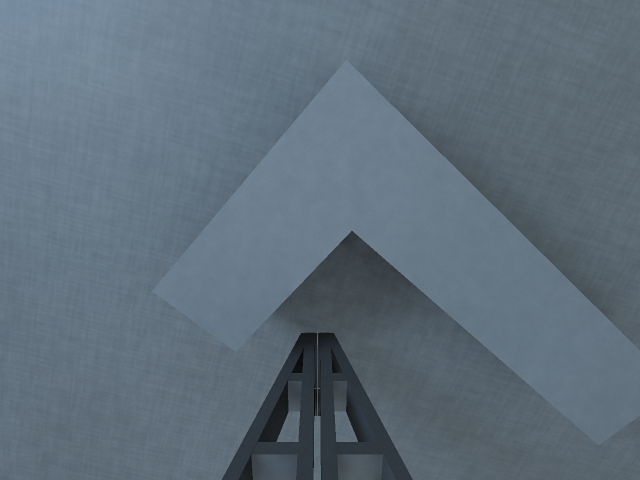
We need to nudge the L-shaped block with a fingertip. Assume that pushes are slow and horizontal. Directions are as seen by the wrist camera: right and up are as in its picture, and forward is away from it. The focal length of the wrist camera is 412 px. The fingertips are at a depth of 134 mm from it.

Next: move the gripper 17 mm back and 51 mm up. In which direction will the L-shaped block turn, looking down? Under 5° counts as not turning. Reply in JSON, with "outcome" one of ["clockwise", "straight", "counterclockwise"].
{"outcome": "clockwise"}

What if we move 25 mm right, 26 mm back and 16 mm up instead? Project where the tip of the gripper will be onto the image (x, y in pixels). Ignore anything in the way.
[412, 310]

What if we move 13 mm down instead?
[317, 384]

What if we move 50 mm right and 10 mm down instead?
[470, 375]
